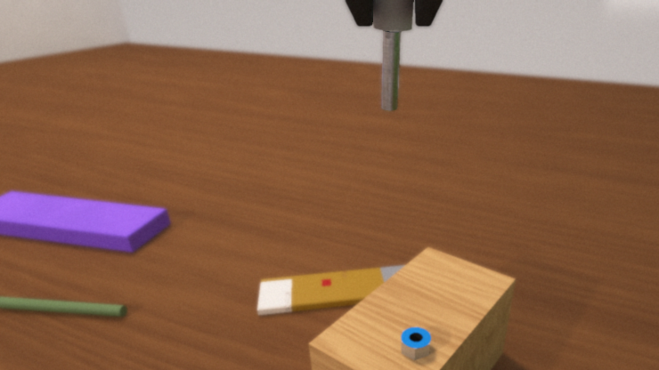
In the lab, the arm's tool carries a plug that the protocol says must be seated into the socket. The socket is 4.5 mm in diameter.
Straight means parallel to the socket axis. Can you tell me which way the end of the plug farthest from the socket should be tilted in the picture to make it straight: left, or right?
Left
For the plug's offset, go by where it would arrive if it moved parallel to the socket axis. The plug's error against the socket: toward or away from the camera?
Toward
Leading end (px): (389, 110)
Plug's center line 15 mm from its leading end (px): (391, 42)
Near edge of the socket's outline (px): (416, 342)
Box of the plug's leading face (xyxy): [383, 108, 395, 112]
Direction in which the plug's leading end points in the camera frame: [-0.04, 0.82, 0.58]
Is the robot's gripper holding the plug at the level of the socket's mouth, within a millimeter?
No
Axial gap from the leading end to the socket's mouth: 76.0 mm
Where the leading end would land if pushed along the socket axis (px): (390, 345)
